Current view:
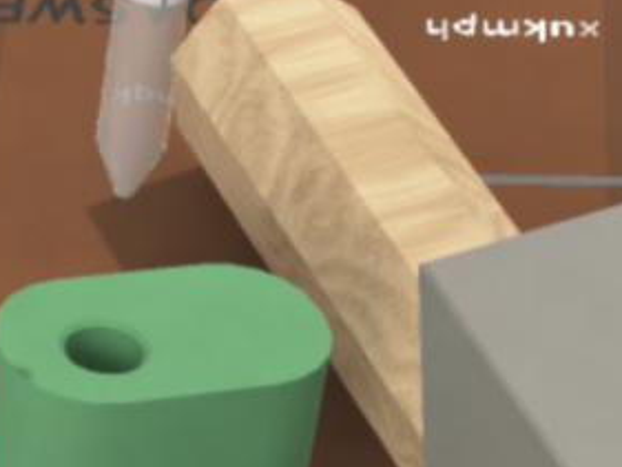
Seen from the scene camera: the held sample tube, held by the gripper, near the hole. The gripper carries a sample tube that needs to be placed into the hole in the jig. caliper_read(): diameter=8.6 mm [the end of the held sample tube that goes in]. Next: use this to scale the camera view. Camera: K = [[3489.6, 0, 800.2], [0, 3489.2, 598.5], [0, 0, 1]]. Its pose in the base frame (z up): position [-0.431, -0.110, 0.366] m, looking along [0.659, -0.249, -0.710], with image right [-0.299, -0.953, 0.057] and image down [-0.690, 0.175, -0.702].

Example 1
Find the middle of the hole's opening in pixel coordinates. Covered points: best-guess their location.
[104, 346]
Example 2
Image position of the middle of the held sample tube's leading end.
[123, 193]
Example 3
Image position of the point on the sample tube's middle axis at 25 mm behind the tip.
[147, 26]
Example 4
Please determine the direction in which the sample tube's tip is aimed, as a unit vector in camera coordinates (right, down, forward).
[-0.24, 0.75, 0.62]
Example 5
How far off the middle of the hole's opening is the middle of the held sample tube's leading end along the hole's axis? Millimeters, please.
24 mm
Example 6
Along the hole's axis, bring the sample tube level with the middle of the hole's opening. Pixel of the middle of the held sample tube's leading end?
[102, 342]
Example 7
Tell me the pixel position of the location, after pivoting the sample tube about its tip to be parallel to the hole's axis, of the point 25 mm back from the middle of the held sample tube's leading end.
[147, 26]
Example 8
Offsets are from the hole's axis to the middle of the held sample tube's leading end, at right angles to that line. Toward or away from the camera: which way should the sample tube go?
Toward the camera
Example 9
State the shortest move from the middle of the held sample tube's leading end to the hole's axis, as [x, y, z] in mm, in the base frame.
[-0.8, -0.1, 0.0]
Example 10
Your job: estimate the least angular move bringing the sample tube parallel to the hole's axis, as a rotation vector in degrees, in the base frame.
[0, 0, 0]
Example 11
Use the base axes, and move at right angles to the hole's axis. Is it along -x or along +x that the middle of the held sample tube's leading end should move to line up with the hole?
-x
